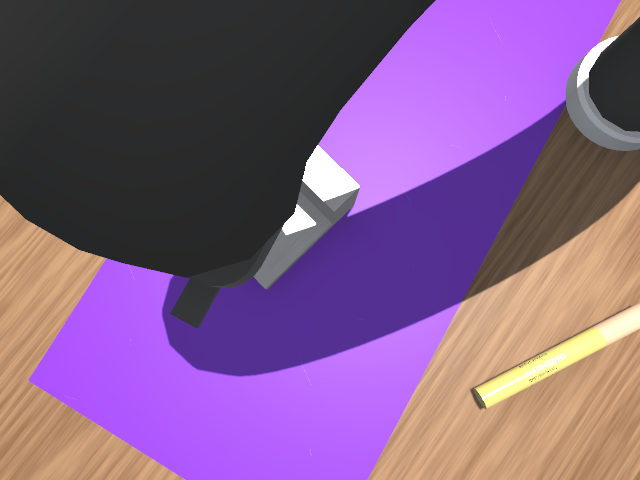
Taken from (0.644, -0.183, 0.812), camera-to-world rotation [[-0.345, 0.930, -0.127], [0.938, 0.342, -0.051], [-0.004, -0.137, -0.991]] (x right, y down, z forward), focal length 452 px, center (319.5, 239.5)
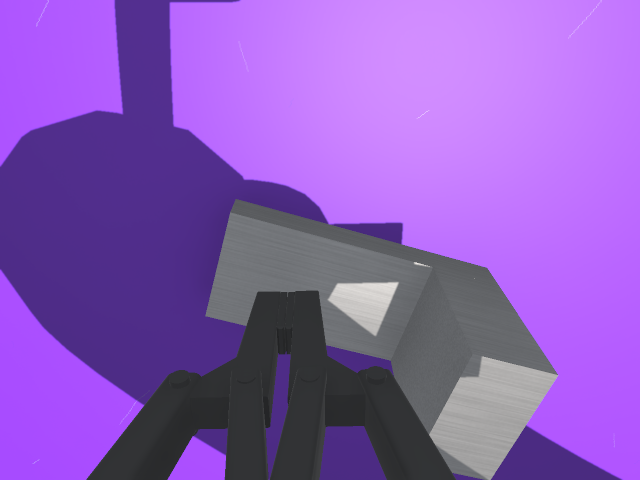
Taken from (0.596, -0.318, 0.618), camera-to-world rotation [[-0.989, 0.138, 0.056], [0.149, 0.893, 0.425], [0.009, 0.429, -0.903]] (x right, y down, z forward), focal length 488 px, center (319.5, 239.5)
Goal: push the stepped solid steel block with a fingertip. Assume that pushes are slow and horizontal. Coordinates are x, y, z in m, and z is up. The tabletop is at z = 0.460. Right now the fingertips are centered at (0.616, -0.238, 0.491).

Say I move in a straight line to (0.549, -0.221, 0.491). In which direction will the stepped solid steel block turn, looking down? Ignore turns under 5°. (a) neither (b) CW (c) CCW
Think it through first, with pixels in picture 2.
The push goes from (288, 304) to (508, 321).
In picture 2, it goes mostly right.
The center of mass is at (399, 325). Projected to the push's height, it's at (404, 344).
The push's line passes above the center of mass.
Pushing right, above the center of mass, turns it clockwise.
Answer: b

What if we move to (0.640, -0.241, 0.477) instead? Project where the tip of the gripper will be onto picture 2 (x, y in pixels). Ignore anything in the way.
(219, 285)

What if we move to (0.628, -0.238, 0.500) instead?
(246, 327)
